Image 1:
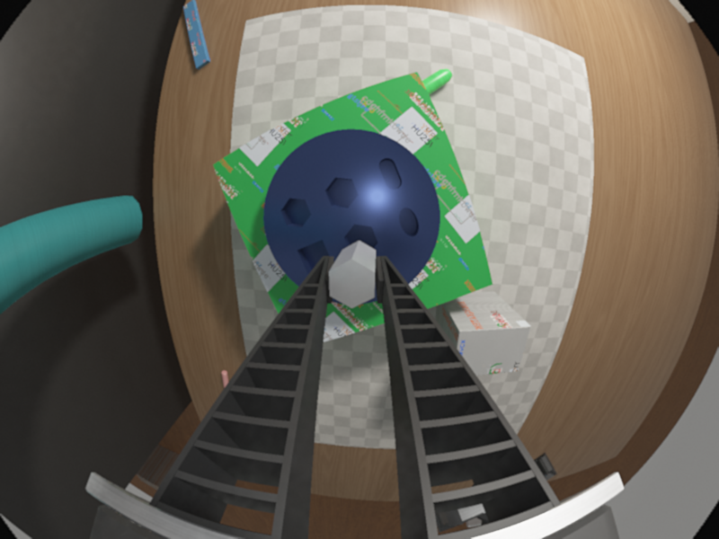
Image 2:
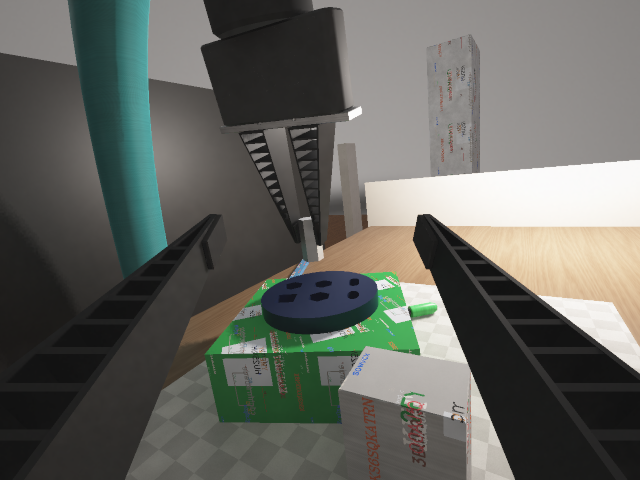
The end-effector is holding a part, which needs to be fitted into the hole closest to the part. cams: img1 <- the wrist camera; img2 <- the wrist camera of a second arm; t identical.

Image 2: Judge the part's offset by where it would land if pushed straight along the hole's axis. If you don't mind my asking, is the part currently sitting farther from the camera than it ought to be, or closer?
closer

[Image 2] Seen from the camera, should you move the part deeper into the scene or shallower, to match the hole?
Deeper

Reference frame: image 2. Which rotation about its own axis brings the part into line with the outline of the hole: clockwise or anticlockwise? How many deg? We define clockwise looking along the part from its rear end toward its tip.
Anticlockwise, 22°
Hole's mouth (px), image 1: (360, 240)
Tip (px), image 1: (359, 259)
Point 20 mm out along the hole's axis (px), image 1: (359, 245)
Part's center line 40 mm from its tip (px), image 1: (352, 282)
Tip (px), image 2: (313, 259)
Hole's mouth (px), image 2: (318, 296)
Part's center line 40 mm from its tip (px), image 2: (308, 220)
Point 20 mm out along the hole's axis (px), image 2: (316, 278)
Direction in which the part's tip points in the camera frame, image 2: [0.12, 0.97, 0.22]
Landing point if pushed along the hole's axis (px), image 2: (318, 298)
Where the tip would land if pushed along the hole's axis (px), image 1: (363, 245)

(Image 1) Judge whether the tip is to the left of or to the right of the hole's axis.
Right

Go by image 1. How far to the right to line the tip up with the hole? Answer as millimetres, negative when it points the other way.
-2
